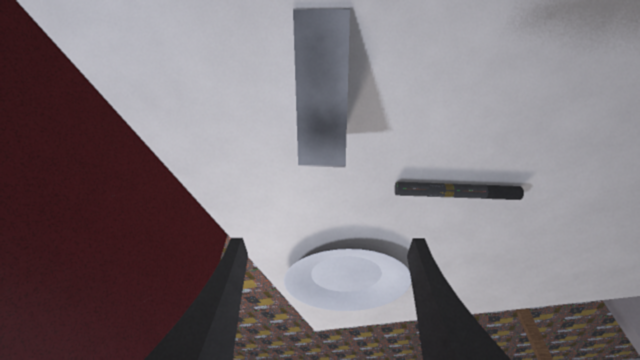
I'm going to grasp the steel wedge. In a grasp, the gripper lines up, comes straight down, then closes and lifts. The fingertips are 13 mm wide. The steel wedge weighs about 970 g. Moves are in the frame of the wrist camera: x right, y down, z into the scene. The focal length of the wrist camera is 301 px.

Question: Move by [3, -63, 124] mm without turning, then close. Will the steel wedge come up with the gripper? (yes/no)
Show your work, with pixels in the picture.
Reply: Open fingertips: [287, 133] and [367, 132]
Their height above the table: 47 mm
Way in: clear.
Between the pads: nothing. They close 9 mm short of it.
Answer: no

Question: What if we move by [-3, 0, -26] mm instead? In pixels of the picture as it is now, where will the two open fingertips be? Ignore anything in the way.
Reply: [215, 263] and [425, 264]

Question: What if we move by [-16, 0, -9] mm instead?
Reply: [195, 250] and [372, 251]

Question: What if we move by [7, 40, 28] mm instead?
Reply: [273, 315] and [406, 316]

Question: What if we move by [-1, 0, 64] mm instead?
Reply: [270, 222] and [376, 222]

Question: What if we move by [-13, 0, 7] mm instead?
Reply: [218, 241] and [373, 242]

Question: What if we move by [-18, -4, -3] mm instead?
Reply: [196, 236] and [364, 236]

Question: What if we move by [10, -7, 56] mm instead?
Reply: [287, 212] and [398, 212]
